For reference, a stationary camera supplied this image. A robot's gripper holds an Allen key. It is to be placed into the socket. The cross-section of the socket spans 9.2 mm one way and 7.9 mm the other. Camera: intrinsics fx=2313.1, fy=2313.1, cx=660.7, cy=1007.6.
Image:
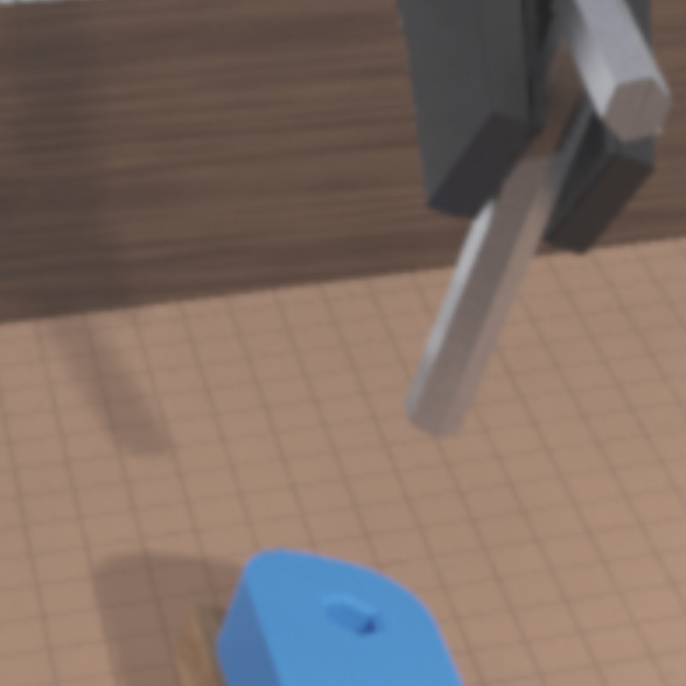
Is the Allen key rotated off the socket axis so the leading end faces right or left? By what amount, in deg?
0 deg
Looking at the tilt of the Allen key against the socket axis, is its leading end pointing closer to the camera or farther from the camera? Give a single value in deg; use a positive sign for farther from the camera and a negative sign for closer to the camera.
8
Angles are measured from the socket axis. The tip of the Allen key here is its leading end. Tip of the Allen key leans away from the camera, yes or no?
Yes
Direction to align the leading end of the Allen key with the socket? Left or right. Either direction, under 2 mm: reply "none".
none
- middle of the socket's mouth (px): [352, 613]
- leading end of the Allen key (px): [430, 421]
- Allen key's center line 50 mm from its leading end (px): [555, 109]
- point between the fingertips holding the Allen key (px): [540, 187]
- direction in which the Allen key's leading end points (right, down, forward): [-0.39, 0.64, 0.66]
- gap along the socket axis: 34 mm
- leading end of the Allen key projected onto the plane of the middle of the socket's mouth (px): [351, 613]
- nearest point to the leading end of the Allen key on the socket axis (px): [430, 421]
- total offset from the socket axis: 0 mm
